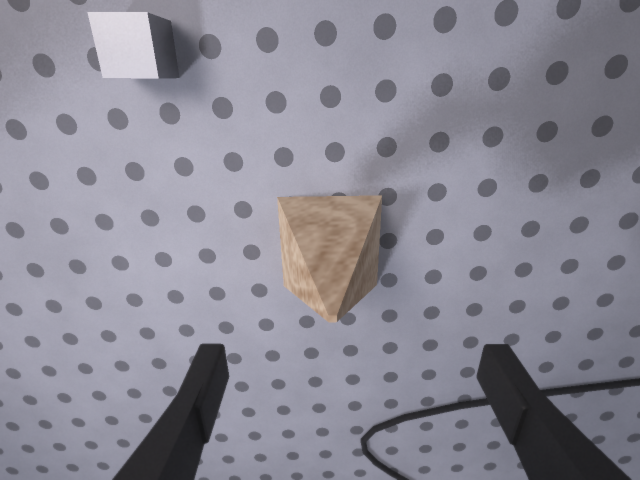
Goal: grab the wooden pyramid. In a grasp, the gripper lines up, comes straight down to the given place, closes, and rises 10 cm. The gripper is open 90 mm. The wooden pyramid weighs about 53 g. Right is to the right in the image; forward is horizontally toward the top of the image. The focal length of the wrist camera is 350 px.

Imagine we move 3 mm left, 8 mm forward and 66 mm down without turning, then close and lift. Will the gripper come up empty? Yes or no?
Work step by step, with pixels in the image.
Open fingertips: (250, 256) and (424, 255)
Their height above the table: 27 mm
Way in: clear.
The fingers overlap it by 44 mm from their tips.
Width at the pads: 37 mm
Once gripped, the pads press on it about 20° from head-on.
Weight: about 53 g
Center of mass: (330, 258), 6 mm horizontally from the middle of where it's gripped
The pads can hold that.
Answer: No

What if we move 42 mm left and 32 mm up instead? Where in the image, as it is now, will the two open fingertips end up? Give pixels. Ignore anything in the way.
(49, 444) and (374, 445)

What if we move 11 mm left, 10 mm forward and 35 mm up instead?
(145, 431) and (499, 432)
